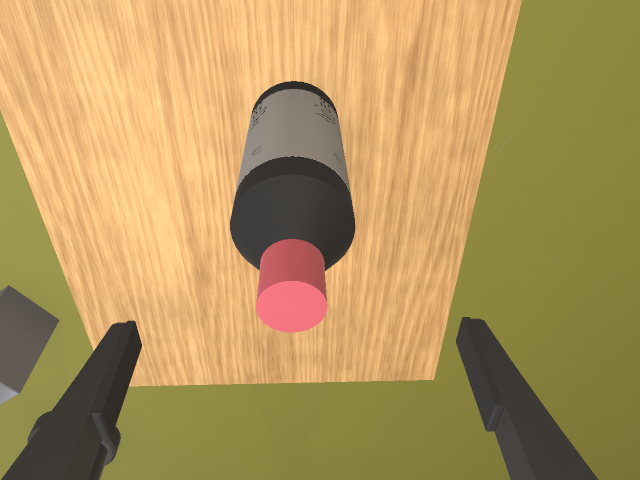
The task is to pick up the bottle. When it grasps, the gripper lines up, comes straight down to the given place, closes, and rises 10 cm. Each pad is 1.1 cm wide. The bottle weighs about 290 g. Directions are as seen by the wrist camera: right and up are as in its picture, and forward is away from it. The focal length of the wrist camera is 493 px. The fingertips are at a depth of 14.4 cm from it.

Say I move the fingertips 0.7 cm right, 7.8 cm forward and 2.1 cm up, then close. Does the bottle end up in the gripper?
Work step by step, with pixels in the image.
Open fingertips: (220, 253) and (426, 252)
Their height above the table: 14.3 cm
Way in: clear.
The fingers overlap it by 3.5 cm from their tips.
Width at the pads: 3.8 cm
Once gripped, the pads press on it about 35° from head-on.
Weight: about 290 g
Center of mass: (293, 177), 0.1 cm horizontally from the middle of where it's gripped
The pads can hold that.
Answer: Yes.
